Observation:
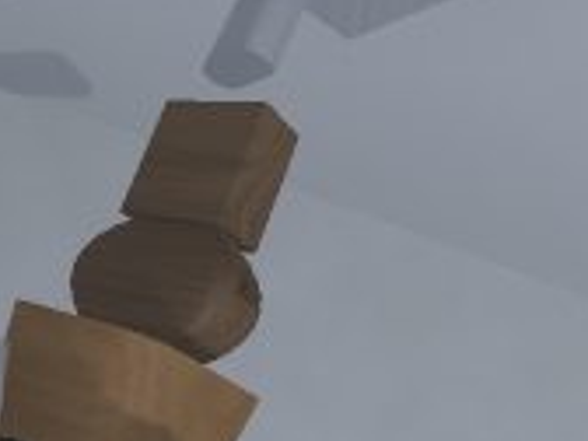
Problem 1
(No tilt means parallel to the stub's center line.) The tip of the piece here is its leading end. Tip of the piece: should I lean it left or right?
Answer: Right.
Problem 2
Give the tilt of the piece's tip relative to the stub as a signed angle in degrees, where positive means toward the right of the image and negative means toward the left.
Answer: -4°
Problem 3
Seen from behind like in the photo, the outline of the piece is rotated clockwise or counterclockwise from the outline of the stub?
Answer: clockwise
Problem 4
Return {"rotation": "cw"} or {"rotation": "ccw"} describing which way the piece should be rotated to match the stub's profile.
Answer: {"rotation": "ccw"}
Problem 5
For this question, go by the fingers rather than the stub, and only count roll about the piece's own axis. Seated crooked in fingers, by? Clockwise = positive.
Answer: +27°
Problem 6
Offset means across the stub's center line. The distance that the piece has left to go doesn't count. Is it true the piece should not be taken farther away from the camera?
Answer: Yes
